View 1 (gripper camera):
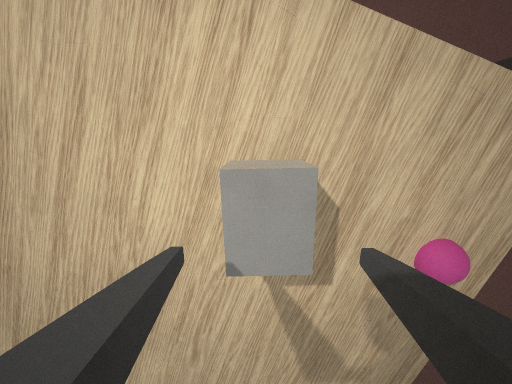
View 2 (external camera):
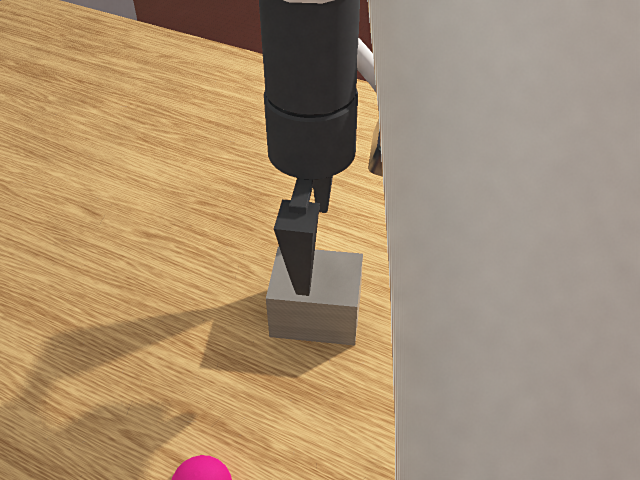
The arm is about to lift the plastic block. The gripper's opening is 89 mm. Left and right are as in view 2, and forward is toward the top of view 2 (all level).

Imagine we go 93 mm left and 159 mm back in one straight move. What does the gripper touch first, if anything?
Nothing
